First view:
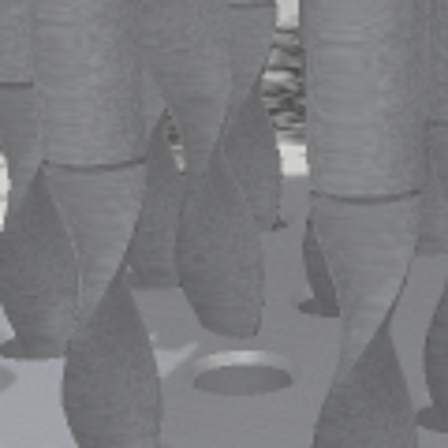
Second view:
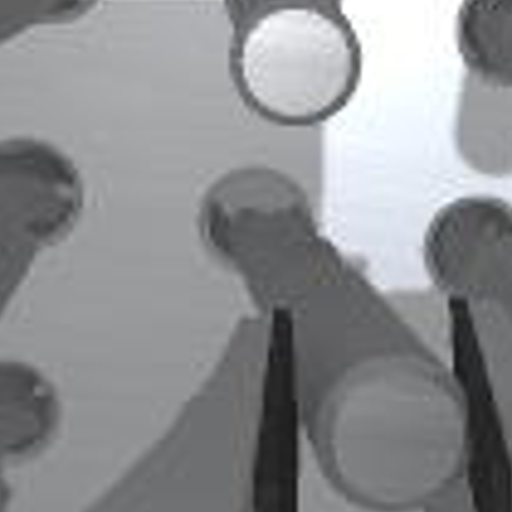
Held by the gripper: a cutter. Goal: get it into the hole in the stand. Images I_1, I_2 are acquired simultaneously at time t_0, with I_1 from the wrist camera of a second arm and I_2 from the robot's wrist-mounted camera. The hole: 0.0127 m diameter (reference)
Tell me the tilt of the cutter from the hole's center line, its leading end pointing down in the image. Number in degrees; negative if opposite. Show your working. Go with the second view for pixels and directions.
Leading end at (270, 235)
50 mm back along its center line: (306, 293)
If it were straight, that would be at (272, 331)
The difference has a component of 36.5 px up in the image
At about 9.35 px/mm, that's 36.5 / 9.35 = 3.9 mm
Its tail end leans asin(3.9 / 50) = 4° that way, so its leading end points down in the image
Answer: 4

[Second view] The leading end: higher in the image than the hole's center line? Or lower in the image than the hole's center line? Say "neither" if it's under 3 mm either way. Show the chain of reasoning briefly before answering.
Leading end at (270, 235), hole at (255, 222)
Gap along the axis ≈ 5.8 mm
Pushed straight in, it lands at (270, 227)
Its miss has a component of 4.8 px down in the image
Scale that way ≈ 7.25 px/mm
Offset = 4.8 / 7.25 = 0.7 mm
Answer: neither

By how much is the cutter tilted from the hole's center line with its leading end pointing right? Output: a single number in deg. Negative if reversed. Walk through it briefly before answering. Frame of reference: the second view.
Leading end at (270, 235)
50 mm back along its center line: (306, 293)
If it were straight, that would be at (272, 331)
The difference has a component of 34.9 px right
At about 9.77 px/mm, that's 34.9 / 9.77 = 3.6 mm
Its tail end leans asin(3.6 / 50) = 4° that way, so its leading end points left
Answer: -4

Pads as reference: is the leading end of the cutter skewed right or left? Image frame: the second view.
Left

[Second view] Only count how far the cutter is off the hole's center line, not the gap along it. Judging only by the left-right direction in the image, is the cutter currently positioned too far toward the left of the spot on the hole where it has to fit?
No

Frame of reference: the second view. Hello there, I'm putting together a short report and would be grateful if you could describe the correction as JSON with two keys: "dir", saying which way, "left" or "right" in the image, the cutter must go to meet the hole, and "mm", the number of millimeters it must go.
{"dir": "left", "mm": 2.0}
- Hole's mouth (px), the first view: (242, 372)
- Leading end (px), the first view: (228, 326)
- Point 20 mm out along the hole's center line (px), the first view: (237, 219)
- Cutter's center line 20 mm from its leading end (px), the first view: (206, 173)
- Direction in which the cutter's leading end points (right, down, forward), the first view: [0.11, 0.87, 0.48]
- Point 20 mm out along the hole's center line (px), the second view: (254, 253)
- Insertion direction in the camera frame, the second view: [-0.11, -0.22, 0.97]
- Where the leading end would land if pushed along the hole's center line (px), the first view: (229, 369)

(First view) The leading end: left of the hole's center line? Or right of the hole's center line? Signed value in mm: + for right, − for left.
-1.6
